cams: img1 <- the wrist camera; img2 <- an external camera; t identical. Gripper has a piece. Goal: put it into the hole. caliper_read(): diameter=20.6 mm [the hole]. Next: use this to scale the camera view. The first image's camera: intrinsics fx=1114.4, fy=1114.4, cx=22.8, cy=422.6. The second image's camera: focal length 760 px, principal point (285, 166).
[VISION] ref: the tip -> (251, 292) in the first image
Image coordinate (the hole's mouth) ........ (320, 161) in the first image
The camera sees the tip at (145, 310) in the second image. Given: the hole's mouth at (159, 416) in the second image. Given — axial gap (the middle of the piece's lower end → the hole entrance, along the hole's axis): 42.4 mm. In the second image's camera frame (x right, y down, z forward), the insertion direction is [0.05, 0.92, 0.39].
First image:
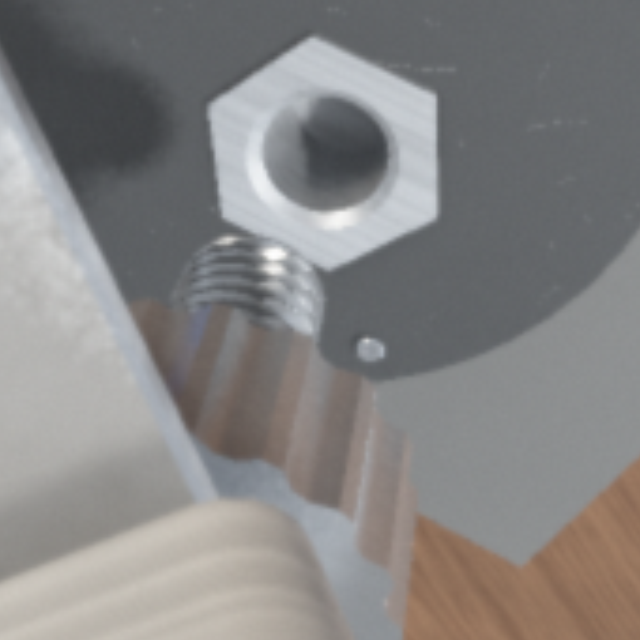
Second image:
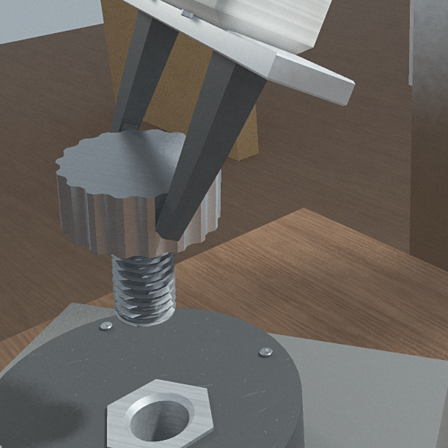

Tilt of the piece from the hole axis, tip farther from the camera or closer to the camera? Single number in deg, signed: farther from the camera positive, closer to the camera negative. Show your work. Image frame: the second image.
If it were straight, the piece would be seen about 57° from end-on
It's seen about 54° from end-on
Its rear end leans 57 - 54 = 3° closer to the camera, so its tip points farther from the camera
Answer: 3
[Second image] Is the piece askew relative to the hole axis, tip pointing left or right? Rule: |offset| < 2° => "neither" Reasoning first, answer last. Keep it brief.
Tip at (145, 310)
50 mm back along its center line: (140, 172)
If it were straight, that would be at (125, 169)
The difference has a component of 14.3 px right
At about 3.41 px/mm, that's 14.3 / 3.41 = 4.2 mm
Its rear end leans asin(4.2 / 50) = 5° that way, so its tip points left
Answer: Left
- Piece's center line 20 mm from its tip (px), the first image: (221, 386)
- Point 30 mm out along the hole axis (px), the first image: (273, 254)
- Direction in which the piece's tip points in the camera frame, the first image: [0.32, -0.66, 0.68]
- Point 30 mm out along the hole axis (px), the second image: (148, 344)
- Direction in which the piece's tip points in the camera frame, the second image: [-0.05, 0.90, 0.43]
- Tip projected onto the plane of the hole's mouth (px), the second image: (159, 413)
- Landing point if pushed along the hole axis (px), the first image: (322, 154)
